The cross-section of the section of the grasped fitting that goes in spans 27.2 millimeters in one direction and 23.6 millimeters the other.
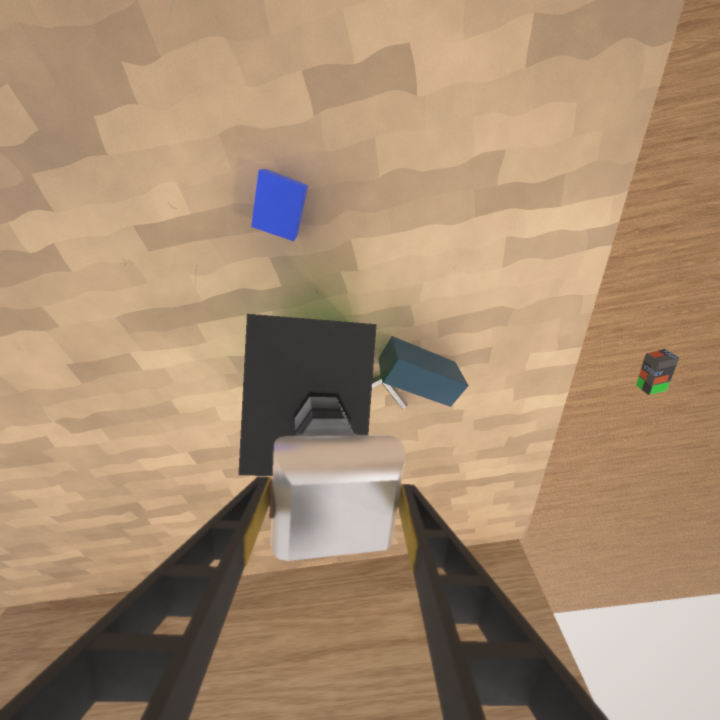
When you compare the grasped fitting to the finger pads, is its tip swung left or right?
Left

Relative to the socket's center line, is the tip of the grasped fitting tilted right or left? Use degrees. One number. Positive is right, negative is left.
-7

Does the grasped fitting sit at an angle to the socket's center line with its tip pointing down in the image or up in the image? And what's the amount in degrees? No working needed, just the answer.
Up, 12 degrees

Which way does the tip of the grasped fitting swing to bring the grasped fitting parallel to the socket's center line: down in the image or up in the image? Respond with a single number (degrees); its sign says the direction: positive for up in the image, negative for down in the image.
-12

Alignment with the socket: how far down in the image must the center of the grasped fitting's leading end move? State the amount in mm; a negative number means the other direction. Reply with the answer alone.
+0.6

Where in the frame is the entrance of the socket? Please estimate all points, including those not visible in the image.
[322, 417]

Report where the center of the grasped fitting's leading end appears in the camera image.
[321, 417]

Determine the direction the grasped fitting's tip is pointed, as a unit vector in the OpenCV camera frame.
[-0.22, -0.26, 0.94]

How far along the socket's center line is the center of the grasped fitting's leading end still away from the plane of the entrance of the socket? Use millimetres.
Unclear from nearly end-on: roughly 0 to 10 mm. A look from the side would settle it.

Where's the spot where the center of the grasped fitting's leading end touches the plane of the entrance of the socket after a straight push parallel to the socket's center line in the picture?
[321, 415]

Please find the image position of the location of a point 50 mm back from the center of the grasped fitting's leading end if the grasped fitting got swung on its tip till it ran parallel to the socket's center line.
[316, 449]
